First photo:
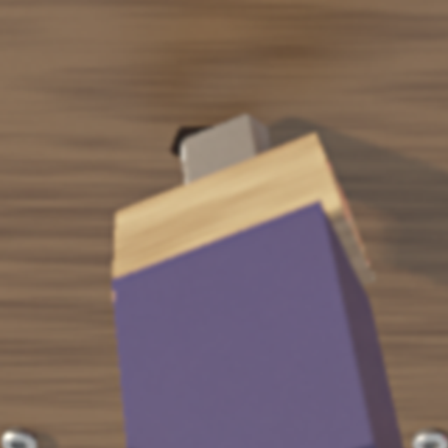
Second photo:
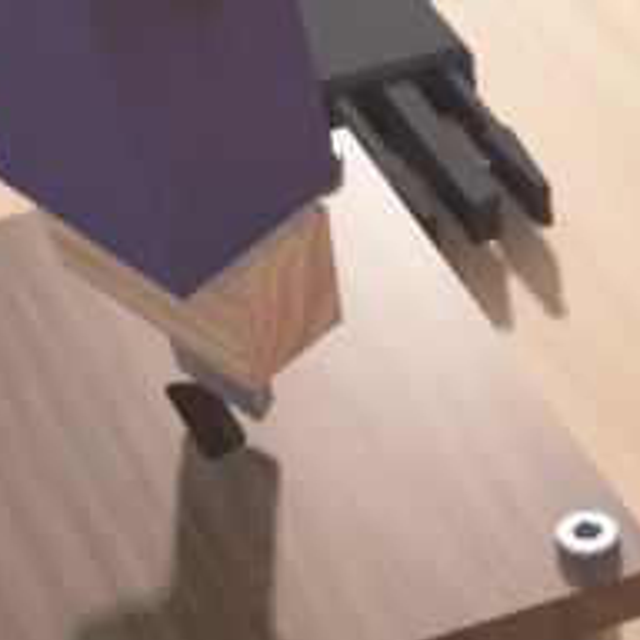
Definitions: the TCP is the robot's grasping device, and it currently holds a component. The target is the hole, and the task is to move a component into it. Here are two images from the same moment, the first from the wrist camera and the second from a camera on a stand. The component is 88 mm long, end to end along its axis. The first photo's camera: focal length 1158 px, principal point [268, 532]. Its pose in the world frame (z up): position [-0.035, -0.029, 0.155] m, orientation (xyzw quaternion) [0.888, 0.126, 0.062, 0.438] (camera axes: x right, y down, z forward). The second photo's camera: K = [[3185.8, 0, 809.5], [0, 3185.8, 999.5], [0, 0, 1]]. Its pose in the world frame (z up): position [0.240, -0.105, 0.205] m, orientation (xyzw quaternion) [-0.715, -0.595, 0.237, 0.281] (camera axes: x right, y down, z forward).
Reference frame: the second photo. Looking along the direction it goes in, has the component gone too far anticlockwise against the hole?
Yes
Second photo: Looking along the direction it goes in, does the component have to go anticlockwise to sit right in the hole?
No
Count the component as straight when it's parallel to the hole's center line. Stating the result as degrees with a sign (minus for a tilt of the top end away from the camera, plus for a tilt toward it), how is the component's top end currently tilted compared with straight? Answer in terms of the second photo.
+9°
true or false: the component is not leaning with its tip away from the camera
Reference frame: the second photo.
false
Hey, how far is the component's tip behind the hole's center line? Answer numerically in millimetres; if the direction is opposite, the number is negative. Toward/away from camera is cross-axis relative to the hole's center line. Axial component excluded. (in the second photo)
+0.5
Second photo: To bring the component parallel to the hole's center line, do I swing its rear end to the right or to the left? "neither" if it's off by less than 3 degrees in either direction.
right
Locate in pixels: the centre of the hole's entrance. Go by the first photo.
[220, 141]
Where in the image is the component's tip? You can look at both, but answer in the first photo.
[220, 135]
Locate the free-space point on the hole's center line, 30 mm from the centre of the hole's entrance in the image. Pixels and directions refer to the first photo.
[213, 291]
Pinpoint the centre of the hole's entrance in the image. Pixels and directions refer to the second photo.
[207, 416]
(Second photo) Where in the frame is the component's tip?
[230, 387]
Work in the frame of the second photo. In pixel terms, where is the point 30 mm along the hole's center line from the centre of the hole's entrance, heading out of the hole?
[159, 141]
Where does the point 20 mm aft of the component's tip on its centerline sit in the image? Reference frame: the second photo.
[182, 231]
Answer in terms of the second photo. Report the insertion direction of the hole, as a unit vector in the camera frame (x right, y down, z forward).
[0.00, 0.68, 0.73]
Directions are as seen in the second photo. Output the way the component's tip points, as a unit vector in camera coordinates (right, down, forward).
[0.07, 0.54, 0.84]
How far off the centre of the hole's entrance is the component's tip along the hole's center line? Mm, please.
2.7 mm
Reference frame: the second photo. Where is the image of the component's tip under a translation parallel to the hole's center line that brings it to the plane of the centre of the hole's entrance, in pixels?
[234, 410]
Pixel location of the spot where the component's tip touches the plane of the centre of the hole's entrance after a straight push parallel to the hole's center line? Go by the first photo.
[220, 123]
